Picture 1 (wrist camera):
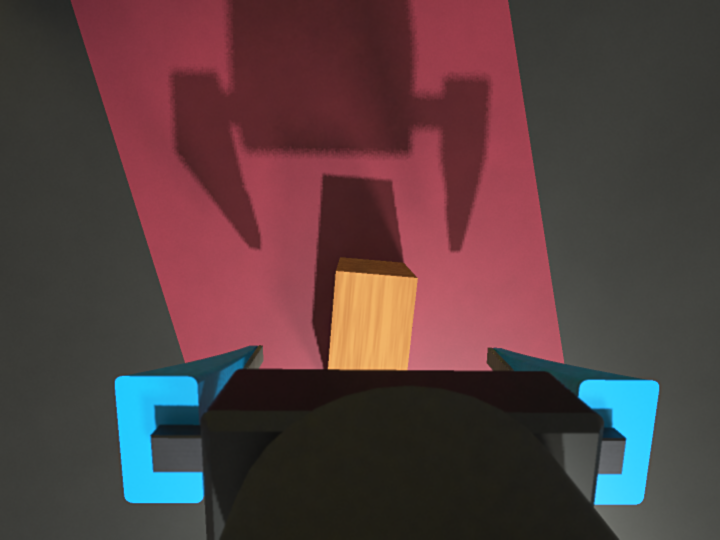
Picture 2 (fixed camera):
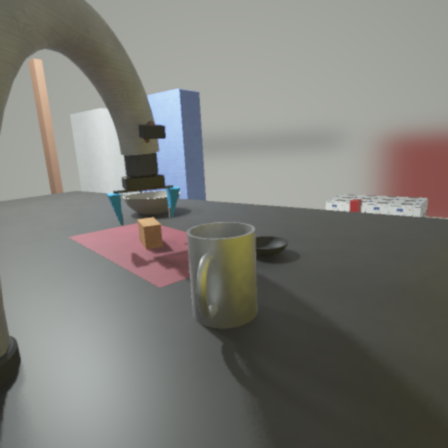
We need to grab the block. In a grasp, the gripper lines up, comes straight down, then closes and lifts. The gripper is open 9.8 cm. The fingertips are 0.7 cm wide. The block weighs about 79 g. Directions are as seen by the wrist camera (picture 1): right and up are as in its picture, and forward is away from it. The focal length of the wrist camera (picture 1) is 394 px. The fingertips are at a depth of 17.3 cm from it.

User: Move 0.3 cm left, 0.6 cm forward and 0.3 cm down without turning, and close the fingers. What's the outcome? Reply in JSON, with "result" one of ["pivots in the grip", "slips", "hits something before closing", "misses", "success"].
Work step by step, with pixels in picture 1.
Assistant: Open fingertips: [261, 356] and [476, 358]
Their height above the table: 4.3 cm
Way in: clear.
The fingers overlap it by 0.4 cm from their tips.
Width at the pads: 3.5 cm
Once gripped, the pads press on it head-on.
Weight: about 79 g
Center of mass: [366, 342], 0.1 cm horizontally from the middle of where it's gripped
The pads can hold that.
Answer: {"result": "success"}

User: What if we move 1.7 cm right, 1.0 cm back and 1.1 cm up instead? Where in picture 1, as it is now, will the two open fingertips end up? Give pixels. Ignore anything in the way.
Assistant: [299, 331] and [535, 333]

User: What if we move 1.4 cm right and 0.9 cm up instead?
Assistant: [295, 331] and [518, 334]
